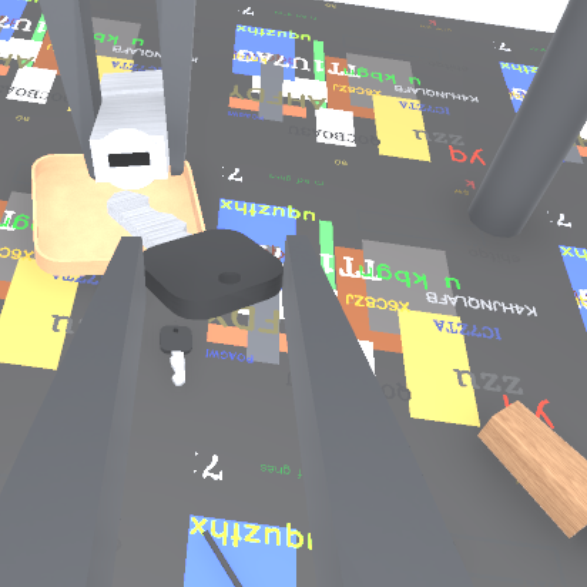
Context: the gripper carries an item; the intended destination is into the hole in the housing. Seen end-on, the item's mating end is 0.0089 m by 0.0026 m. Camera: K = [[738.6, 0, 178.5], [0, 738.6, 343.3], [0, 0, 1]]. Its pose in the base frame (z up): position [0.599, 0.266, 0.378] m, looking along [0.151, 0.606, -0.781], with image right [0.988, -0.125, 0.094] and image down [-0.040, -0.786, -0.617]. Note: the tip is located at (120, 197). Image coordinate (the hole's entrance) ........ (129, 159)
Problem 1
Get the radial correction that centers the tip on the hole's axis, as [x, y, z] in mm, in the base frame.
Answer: [0.0, 0.0, -0.1]
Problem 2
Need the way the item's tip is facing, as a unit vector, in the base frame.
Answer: [-0.35, 0.89, -0.30]
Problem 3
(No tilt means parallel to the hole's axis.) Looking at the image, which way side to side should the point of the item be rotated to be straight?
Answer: Right
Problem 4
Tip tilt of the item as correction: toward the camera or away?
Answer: As correction, the tip should be tilted 12° toward the camera.
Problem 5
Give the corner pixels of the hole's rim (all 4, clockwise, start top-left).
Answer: (107, 154), (149, 151), (150, 165), (109, 167)
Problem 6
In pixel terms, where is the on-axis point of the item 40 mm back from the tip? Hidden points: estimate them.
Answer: (222, 281)
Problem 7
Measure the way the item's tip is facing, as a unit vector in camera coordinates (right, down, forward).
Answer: [-0.49, -0.50, 0.72]
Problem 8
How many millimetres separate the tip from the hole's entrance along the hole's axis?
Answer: 19.1 mm
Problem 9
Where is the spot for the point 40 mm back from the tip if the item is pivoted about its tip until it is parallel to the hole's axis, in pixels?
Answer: (96, 308)
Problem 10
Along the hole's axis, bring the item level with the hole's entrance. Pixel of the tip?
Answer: (129, 159)
